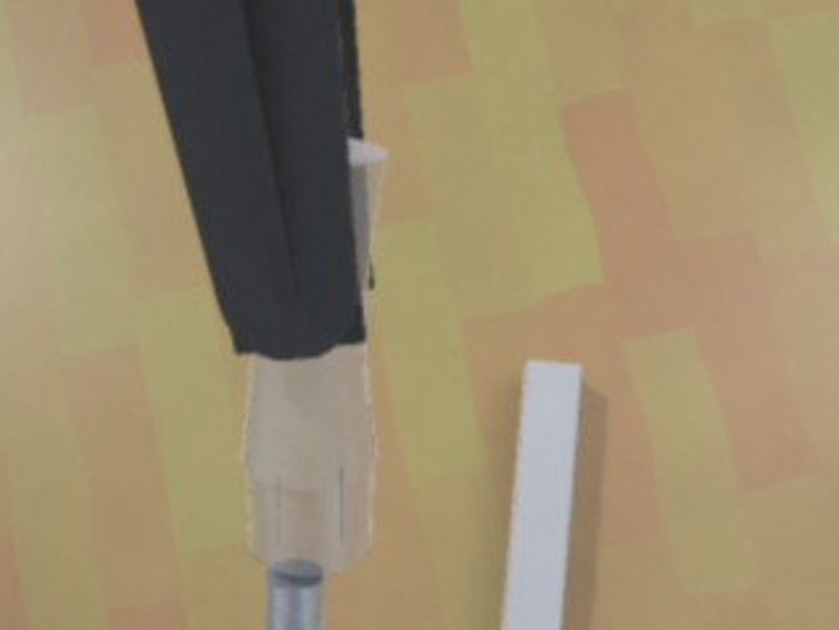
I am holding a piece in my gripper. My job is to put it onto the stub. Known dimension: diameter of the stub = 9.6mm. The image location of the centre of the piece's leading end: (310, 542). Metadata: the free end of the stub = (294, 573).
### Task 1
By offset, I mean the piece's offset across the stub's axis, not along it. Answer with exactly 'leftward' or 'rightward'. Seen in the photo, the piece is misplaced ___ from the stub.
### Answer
rightward
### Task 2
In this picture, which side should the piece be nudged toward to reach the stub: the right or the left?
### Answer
It should be nudged toward the left.
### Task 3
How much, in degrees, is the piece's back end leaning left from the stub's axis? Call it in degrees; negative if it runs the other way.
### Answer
1
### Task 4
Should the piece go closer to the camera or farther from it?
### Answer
Closer
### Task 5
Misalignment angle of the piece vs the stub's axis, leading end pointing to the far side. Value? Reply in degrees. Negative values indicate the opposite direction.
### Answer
5
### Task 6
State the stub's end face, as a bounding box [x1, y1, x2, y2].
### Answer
[264, 558, 324, 589]
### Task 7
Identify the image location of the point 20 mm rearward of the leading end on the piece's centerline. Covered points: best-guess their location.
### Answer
(309, 433)
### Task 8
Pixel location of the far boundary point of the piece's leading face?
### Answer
(310, 510)
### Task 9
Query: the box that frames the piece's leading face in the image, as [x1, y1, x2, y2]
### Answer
[249, 510, 370, 577]
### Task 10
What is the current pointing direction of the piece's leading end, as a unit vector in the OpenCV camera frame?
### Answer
[-0.04, 0.85, 0.53]
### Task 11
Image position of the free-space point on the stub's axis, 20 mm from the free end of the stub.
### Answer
(294, 460)
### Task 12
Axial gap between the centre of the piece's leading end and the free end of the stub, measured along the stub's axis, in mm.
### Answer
3 mm
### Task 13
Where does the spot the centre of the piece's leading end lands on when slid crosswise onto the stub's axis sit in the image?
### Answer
(294, 556)
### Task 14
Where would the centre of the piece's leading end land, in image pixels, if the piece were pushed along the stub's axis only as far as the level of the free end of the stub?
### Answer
(310, 558)
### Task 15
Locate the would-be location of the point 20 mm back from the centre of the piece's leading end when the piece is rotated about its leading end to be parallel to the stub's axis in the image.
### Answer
(311, 429)
